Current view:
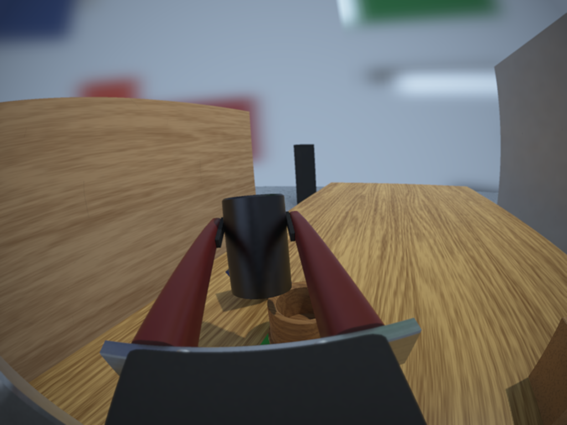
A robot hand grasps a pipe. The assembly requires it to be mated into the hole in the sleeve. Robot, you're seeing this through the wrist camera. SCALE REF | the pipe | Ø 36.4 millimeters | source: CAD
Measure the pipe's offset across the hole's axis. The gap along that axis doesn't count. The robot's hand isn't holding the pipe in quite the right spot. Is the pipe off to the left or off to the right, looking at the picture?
It's off to the left.
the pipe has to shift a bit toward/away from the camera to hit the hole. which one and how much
away, 11 mm
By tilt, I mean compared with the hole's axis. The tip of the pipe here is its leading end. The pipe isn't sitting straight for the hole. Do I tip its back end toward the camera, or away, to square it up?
Toward
